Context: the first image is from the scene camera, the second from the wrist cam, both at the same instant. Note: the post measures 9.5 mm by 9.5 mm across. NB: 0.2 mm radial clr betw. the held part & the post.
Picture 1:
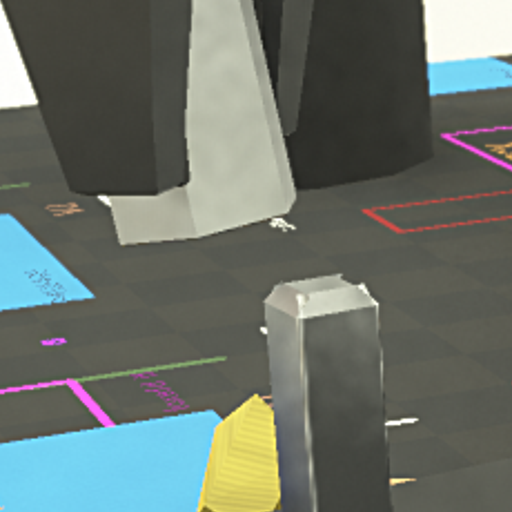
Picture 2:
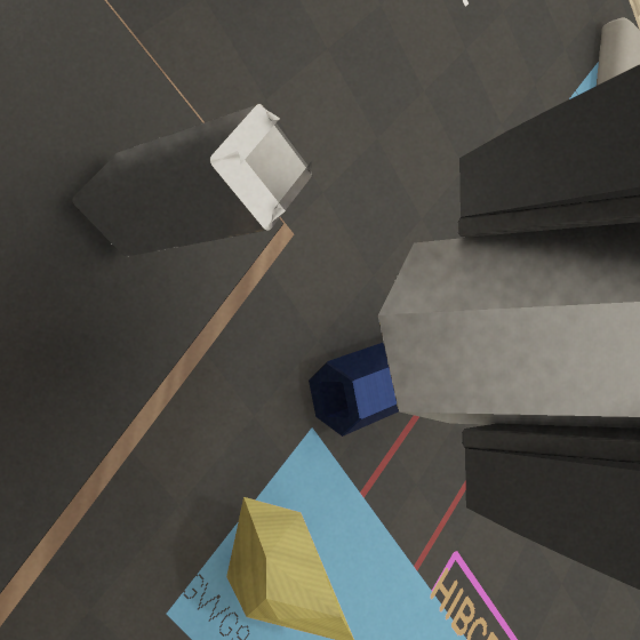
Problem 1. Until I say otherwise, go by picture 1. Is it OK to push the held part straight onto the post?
No. Tilt the held part's tail end 8° to the right and 4° nearer to the camera, pivoting on its leading end. Roll it 31° clockwise, as seen from its tail end. Move the held part 1.13 cm to the right and 2.45 cm nearer to the camera. Then slide it straight on.

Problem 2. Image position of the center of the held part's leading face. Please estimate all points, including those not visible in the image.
(210, 222)

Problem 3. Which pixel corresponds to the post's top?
(319, 284)

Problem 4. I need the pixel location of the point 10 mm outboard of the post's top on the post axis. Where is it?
(312, 192)

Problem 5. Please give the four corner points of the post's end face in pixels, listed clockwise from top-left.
(271, 282), (337, 271), (368, 285), (301, 297)

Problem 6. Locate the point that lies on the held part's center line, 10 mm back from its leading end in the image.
(190, 137)

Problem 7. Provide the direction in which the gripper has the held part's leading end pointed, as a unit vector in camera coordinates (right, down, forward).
[0.18, 0.95, 0.27]

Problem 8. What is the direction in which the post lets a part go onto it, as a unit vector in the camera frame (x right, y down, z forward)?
[0.02, 0.95, 0.32]

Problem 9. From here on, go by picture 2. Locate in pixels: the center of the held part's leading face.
(430, 335)

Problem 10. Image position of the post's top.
(276, 163)

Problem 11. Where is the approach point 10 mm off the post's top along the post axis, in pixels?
(345, 145)

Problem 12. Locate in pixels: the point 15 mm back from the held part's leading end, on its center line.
(549, 331)

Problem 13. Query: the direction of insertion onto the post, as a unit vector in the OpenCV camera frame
[-0.76, 0.04, 0.65]

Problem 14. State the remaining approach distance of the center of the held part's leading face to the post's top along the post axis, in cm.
0.18 cm

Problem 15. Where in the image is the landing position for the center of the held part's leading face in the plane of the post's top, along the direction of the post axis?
(418, 336)

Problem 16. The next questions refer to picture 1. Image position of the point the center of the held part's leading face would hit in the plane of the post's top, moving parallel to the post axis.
(212, 238)

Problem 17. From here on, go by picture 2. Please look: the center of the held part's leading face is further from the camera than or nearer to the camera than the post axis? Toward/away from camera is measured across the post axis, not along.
Further

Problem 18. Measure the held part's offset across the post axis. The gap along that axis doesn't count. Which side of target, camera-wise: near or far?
Far.

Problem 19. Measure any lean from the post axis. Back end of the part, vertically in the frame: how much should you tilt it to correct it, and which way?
2°, up
